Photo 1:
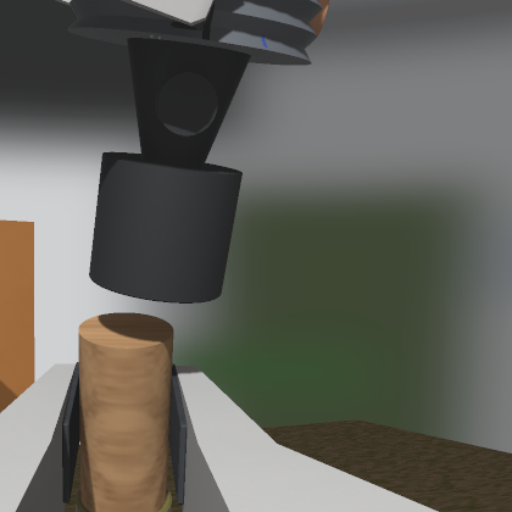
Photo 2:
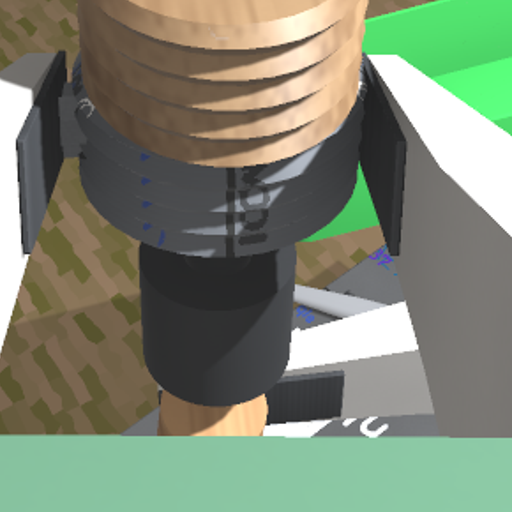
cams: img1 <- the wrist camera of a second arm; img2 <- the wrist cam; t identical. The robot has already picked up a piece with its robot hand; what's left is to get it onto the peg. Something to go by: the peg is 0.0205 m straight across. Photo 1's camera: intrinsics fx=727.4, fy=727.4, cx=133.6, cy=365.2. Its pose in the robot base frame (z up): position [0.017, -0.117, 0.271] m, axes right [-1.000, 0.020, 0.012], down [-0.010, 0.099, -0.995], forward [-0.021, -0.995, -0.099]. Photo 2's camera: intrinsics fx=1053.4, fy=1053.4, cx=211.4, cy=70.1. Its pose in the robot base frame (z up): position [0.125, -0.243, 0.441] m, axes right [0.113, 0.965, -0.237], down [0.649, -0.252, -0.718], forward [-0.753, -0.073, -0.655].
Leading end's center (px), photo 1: [155, 284]
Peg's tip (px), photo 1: [126, 329]
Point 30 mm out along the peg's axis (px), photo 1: [128, 188]
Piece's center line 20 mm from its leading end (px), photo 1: [169, 187]
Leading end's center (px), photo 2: [216, 347]
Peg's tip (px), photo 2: [214, 405]
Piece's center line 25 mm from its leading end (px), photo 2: [217, 250]
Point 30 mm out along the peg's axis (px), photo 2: [230, 308]
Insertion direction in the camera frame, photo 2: [-0.09, 0.76, 0.64]
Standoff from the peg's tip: 10 mm
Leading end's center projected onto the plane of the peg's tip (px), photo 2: [211, 378]
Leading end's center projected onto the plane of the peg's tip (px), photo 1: [153, 329]

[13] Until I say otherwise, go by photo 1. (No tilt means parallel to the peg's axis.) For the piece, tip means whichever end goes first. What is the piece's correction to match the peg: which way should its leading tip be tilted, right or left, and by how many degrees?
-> Right, 6 degrees

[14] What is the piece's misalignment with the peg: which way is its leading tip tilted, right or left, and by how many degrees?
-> Left, 6 degrees

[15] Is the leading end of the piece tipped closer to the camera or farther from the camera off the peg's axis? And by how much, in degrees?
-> 5° closer

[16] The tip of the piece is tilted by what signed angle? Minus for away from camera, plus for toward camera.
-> +5°
